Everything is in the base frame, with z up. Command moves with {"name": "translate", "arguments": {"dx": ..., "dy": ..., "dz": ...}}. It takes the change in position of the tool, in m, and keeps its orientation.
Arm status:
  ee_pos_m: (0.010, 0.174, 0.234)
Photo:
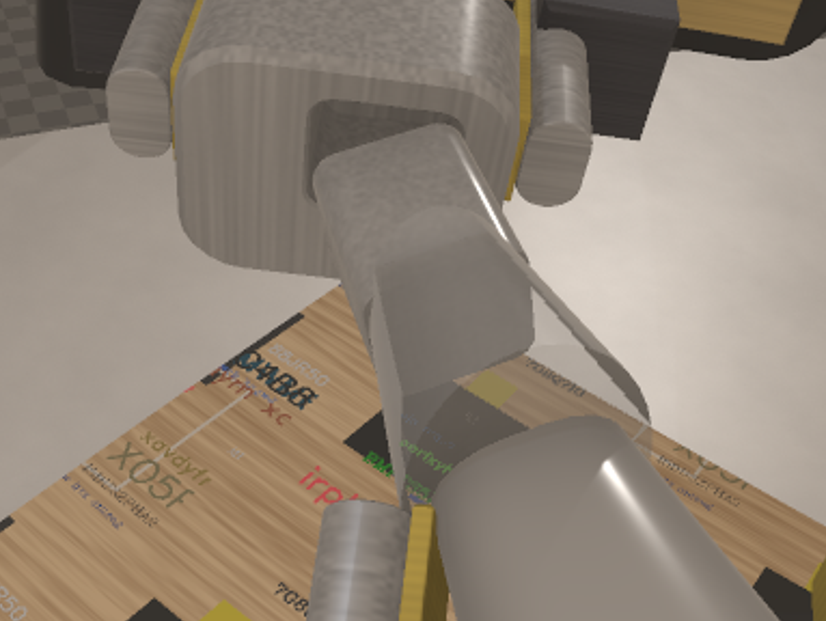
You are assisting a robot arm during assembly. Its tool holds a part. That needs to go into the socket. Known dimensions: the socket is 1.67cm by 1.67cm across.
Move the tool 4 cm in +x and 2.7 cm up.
{"name": "translate", "arguments": {"dx": 0.040, "dy": 0.000, "dz": 0.027}}
